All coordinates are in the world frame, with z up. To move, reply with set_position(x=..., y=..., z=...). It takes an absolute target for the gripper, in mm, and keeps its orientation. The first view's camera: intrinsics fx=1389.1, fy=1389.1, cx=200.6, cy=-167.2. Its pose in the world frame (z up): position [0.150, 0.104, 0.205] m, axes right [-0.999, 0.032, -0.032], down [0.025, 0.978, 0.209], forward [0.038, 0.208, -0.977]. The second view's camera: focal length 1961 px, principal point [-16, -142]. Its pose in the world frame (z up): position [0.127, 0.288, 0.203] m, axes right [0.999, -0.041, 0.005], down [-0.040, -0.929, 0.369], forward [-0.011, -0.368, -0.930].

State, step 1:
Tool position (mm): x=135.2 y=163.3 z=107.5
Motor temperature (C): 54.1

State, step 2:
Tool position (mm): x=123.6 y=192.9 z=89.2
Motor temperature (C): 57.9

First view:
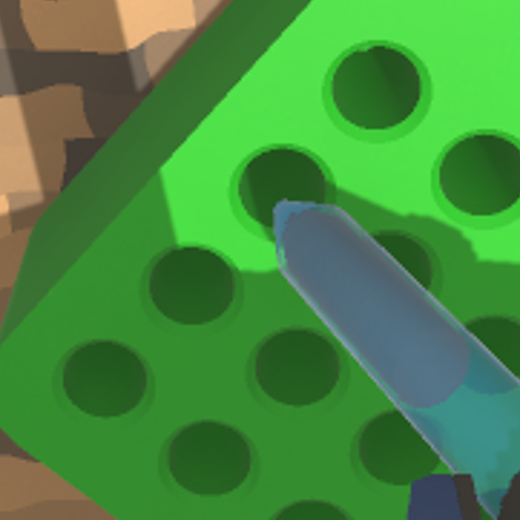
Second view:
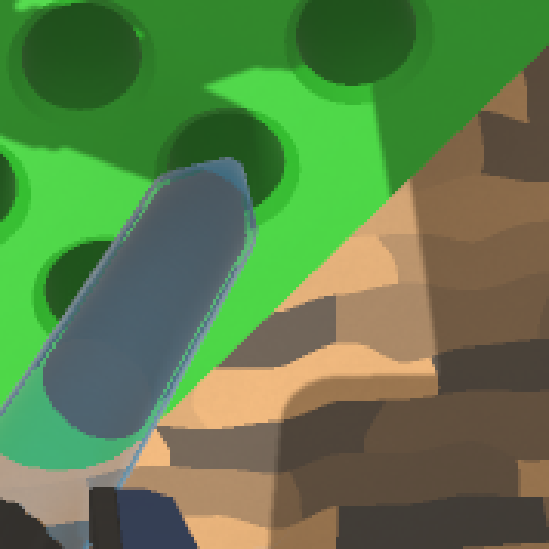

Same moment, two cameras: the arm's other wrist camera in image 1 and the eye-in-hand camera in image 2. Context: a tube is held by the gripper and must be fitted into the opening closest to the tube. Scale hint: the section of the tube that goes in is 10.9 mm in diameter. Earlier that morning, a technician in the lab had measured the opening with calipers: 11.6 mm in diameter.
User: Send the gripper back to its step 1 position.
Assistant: set_position(x=135.2, y=163.3, z=107.5)

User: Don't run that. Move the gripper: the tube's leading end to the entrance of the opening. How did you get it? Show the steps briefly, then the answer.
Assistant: Now at x=123.6 y=192.9 z=89.2
Move by x=0.0 y=-1.3 z=-2.0
x: 123.6 + 0.0 = 123.6
y: 192.9 - 1.3 = 191.6
z: 89.2 - 2.0 = 87.2
Final answer: set_position(x=123.6, y=191.6, z=87.2)
